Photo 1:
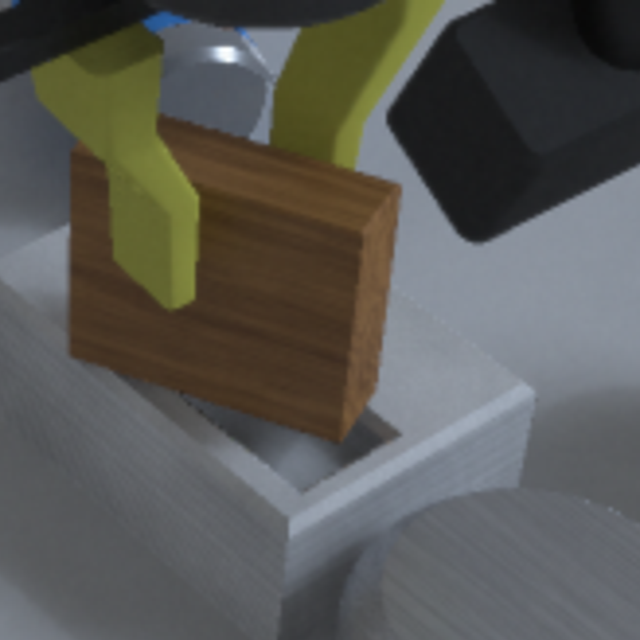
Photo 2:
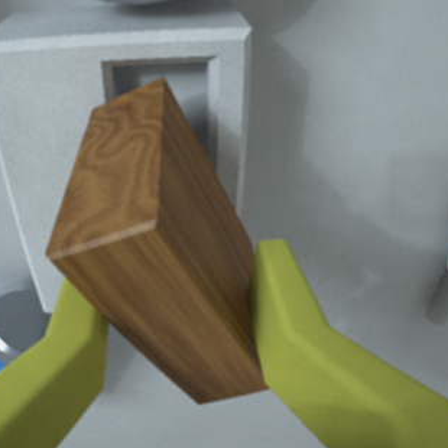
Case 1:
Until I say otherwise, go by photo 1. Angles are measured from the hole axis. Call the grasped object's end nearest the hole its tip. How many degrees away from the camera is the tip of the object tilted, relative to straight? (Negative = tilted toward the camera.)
-3°
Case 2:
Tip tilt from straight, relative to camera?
3° toward the camera.
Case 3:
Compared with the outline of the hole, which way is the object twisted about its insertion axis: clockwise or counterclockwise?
It's twisted counterclockwise.
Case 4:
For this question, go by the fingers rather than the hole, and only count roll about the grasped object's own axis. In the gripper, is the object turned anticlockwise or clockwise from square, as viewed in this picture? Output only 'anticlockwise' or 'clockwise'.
anticlockwise
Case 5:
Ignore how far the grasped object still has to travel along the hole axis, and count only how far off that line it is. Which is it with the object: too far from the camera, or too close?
Too close to the camera, 3 mm.
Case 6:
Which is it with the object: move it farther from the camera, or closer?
Move it farther from the camera, 3 mm.
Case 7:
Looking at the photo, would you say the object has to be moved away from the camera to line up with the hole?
Yes
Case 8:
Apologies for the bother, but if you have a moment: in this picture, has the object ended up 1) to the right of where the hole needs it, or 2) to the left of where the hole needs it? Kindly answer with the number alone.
2
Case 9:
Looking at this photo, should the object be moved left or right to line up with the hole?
It should be moved right.
